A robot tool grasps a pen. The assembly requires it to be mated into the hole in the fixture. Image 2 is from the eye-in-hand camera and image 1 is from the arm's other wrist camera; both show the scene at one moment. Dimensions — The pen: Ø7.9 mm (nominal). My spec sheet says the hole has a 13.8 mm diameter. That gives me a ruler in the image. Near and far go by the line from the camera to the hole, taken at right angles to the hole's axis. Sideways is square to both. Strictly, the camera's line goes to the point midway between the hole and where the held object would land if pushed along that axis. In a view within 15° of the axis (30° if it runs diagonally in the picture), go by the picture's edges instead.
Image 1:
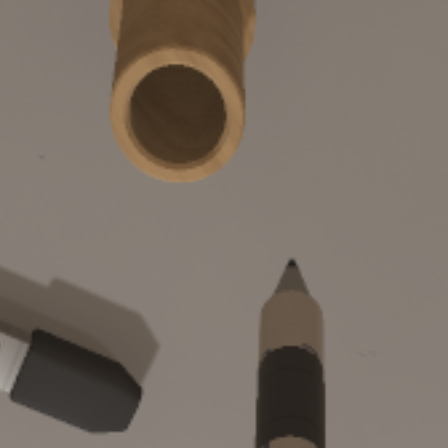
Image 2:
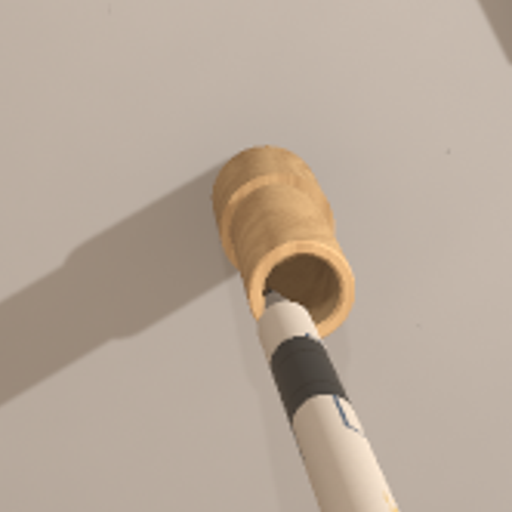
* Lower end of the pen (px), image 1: [291, 261]
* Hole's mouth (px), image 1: [177, 116]
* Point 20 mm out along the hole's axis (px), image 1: [174, 177]
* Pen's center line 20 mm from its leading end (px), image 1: [291, 340]
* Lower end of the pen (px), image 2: [269, 290]
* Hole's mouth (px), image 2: [302, 293]
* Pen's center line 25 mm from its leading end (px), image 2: [295, 354]
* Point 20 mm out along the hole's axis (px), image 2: [317, 334]
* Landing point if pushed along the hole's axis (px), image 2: [248, 224]
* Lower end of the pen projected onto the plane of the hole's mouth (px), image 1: [284, 151]

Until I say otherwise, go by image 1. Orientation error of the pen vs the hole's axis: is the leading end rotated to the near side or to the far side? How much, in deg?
1° to the near side

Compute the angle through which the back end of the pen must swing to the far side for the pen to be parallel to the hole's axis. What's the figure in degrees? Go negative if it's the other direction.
-1

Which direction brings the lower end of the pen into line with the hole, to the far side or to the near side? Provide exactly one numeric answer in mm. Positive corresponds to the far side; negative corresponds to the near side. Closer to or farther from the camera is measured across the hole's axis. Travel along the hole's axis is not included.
-4.8

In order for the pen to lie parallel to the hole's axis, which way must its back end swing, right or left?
Right

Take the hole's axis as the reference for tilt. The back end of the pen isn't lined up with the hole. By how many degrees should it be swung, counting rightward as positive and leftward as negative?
+2°

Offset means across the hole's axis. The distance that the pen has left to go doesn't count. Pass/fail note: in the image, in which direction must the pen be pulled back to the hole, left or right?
Left

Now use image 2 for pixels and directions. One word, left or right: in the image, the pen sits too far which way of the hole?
left

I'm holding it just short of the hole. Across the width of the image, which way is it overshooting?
To the left.
